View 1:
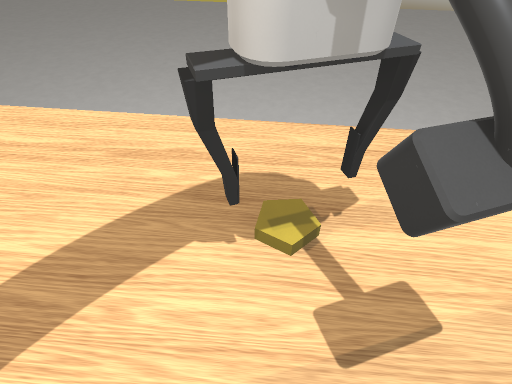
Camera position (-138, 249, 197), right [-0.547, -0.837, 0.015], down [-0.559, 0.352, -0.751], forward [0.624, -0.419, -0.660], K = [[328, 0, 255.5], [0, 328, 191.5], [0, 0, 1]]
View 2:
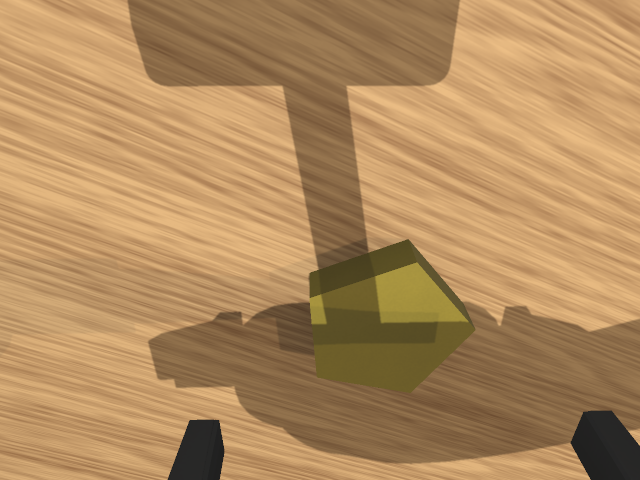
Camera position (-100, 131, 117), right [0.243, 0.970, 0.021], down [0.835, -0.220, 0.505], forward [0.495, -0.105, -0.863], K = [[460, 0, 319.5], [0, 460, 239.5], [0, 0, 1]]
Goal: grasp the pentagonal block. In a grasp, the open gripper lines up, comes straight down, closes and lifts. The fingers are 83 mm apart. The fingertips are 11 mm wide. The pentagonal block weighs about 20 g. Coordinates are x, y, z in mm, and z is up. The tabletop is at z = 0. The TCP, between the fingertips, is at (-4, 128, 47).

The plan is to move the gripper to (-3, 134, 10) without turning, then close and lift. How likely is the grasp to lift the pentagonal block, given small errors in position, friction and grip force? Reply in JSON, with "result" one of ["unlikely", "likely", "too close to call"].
{"result": "too close to call"}
